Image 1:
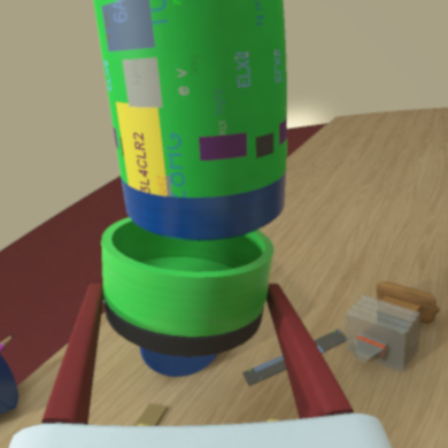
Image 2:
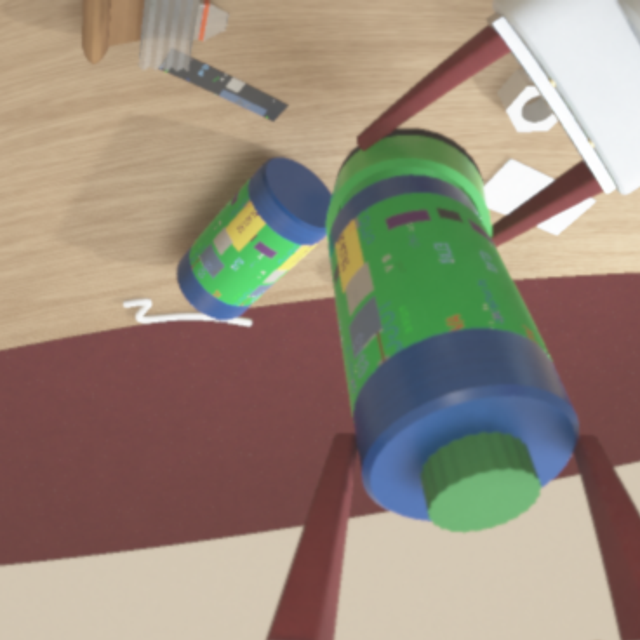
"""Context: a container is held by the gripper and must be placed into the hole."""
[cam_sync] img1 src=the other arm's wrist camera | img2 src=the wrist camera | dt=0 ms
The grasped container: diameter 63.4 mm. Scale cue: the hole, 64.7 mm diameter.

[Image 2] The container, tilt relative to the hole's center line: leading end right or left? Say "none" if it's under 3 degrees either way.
left

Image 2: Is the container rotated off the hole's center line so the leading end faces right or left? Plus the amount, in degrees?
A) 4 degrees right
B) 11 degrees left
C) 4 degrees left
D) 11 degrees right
B

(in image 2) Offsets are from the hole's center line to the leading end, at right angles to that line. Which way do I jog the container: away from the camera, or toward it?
away

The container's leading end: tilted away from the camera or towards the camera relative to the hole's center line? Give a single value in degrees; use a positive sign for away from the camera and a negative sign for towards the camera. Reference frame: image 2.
-1

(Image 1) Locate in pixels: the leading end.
(205, 203)

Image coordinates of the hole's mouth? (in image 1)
(188, 237)

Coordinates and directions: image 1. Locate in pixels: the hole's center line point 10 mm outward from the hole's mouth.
(189, 215)

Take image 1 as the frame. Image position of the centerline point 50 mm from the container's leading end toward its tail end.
(196, 78)

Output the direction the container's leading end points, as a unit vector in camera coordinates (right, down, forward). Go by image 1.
[0.12, 0.81, 0.57]

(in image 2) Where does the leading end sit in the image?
(404, 240)

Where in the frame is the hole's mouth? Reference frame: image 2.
(408, 232)

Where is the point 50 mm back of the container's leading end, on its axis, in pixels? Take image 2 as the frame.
(430, 318)

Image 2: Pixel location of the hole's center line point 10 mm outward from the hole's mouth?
(408, 244)

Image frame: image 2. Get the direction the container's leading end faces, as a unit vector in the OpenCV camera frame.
[-0.16, -0.76, 0.63]

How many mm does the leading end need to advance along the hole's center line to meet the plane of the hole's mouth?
16 mm

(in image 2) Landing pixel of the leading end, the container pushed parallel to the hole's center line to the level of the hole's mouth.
(405, 220)

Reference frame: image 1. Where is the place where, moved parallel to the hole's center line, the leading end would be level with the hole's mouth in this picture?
(202, 240)

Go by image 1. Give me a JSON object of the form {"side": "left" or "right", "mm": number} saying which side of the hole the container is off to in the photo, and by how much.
{"side": "right", "mm": 6}
